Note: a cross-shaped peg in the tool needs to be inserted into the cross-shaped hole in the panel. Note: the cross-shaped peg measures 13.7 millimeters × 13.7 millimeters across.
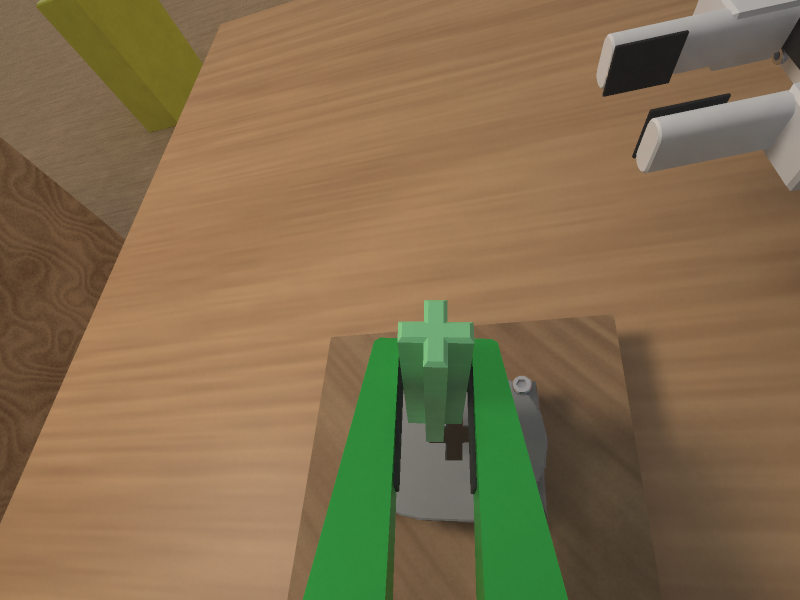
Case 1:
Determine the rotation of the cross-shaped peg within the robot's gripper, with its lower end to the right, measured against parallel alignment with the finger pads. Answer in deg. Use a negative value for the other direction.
0

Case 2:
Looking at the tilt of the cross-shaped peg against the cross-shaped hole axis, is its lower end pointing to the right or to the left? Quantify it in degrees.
Left, 14°

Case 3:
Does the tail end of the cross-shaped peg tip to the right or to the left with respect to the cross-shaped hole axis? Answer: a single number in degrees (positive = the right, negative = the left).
14

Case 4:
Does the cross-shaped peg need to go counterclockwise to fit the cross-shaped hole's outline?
No

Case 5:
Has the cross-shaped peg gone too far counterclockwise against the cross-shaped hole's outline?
Yes

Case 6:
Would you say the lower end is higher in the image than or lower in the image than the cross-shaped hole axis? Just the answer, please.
Higher

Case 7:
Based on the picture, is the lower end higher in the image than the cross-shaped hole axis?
Yes
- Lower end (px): (434, 416)
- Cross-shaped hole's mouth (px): (454, 434)
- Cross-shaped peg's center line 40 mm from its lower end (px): (435, 348)
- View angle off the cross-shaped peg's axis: 18°
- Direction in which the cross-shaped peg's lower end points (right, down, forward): [0.06, 0.52, 0.85]
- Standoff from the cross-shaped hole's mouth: 11 mm
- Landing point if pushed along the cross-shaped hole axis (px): (444, 429)
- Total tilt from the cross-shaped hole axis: 14°
